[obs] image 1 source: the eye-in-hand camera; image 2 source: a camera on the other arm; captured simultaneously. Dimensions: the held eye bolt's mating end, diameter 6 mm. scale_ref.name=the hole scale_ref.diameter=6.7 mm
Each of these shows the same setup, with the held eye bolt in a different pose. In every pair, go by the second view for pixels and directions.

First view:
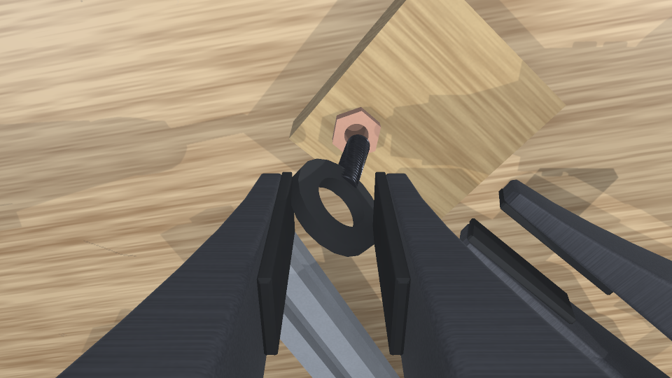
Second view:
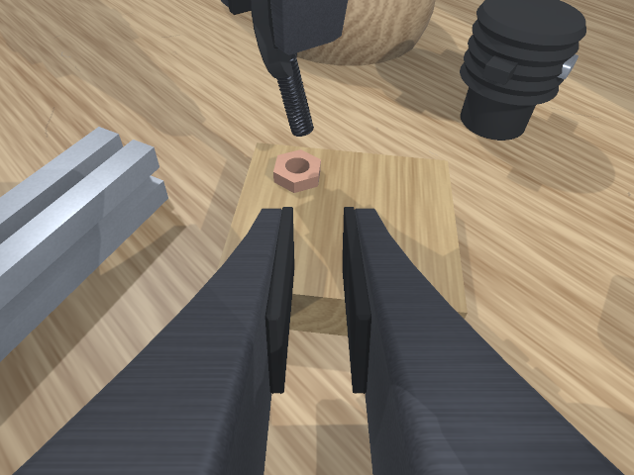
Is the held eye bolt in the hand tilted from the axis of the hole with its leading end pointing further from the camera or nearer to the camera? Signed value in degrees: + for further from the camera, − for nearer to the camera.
-6
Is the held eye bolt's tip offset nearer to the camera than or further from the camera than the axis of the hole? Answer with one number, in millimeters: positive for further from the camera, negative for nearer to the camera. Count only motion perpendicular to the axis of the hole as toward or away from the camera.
0.8
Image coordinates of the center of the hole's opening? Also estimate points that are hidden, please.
(297, 165)
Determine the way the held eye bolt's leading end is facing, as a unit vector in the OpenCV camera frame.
[0.20, 0.72, 0.66]

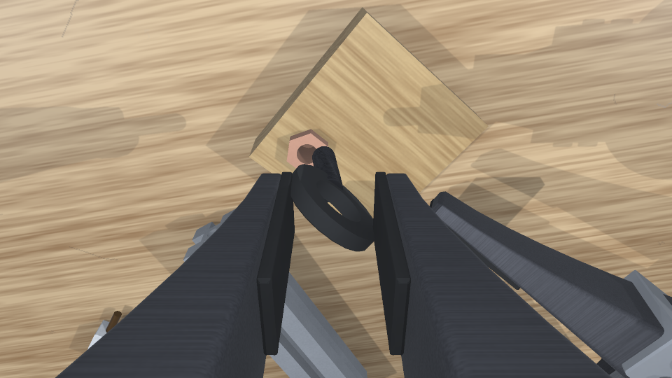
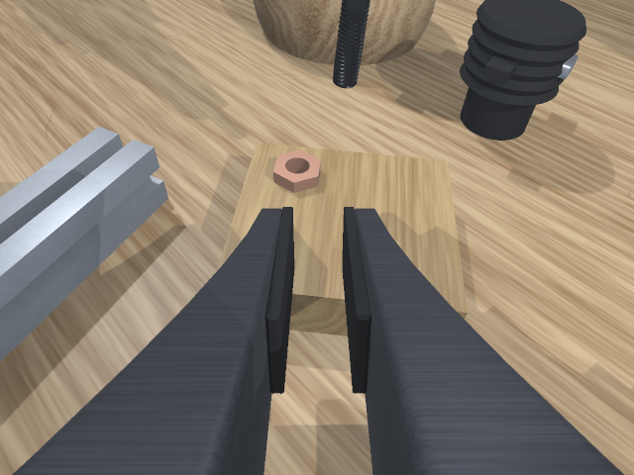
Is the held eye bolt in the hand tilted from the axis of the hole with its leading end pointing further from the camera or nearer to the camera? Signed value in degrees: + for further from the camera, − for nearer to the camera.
3
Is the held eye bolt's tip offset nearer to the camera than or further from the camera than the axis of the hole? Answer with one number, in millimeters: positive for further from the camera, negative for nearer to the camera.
1.6
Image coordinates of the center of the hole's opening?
(297, 165)
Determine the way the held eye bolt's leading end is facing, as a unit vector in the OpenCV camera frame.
[-0.08, 0.62, 0.78]

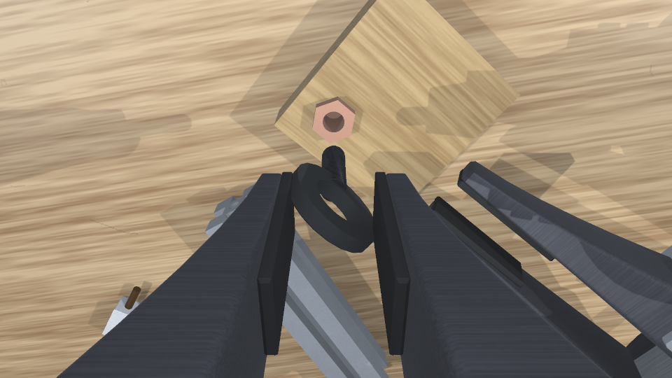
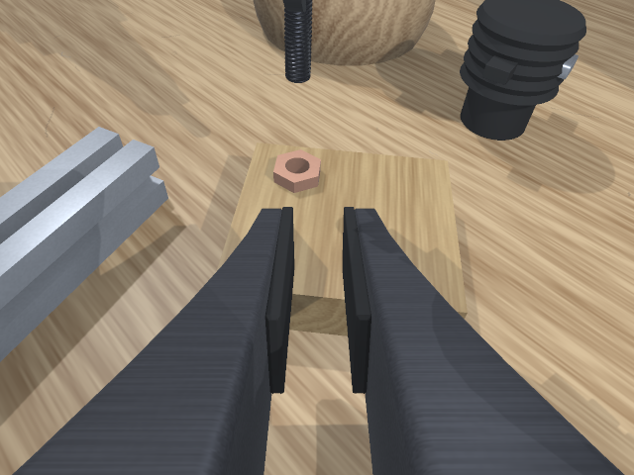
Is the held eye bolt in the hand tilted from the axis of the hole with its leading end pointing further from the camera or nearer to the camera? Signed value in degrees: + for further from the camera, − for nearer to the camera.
0
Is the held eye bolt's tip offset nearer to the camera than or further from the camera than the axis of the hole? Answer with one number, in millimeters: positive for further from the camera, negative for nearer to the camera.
0.0
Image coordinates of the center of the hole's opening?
(297, 165)
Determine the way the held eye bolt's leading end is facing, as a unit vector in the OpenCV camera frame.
[-0.04, 0.67, 0.74]

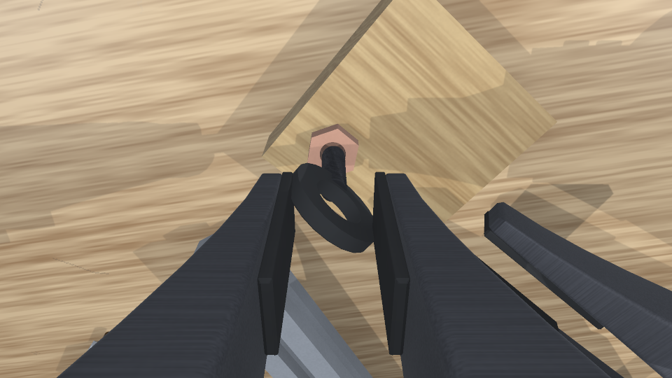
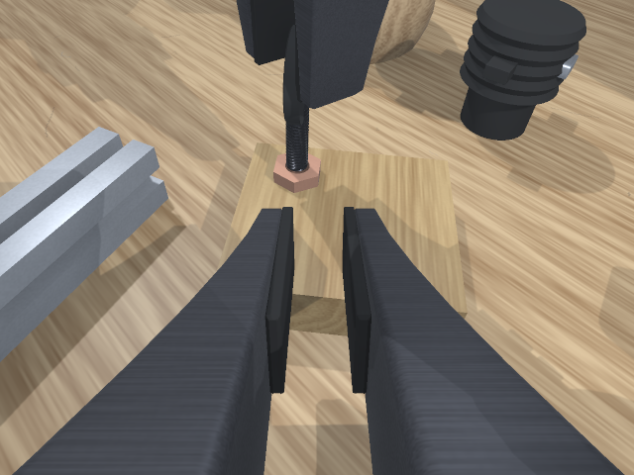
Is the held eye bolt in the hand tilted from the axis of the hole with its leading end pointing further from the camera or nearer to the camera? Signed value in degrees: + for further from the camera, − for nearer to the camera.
0
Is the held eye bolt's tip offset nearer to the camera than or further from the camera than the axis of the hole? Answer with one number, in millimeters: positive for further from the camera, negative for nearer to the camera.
-0.3
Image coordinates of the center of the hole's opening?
(297, 165)
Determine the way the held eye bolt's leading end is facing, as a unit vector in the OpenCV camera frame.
[-0.04, 0.67, 0.74]

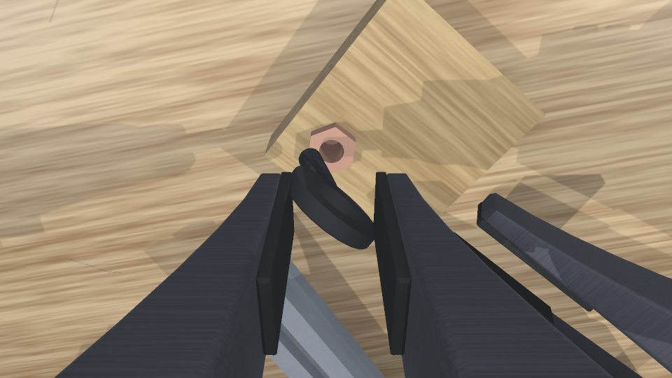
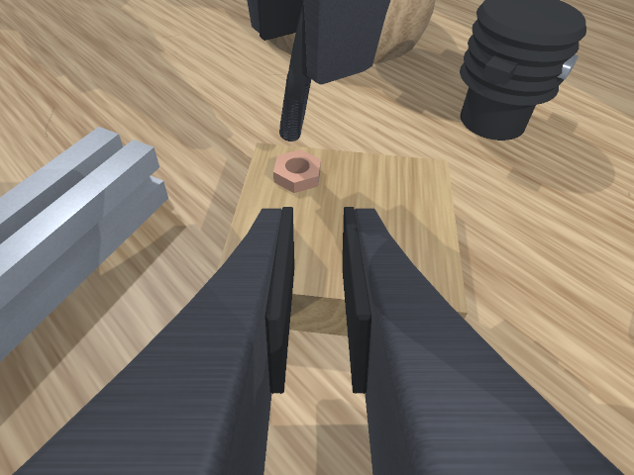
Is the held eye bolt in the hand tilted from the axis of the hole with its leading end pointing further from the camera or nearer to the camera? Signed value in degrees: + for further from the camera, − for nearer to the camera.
10
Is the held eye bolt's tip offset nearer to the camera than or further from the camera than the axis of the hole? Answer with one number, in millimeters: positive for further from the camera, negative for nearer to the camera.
5.2
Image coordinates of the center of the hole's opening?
(297, 165)
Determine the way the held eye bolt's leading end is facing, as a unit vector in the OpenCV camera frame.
[-0.17, 0.52, 0.84]
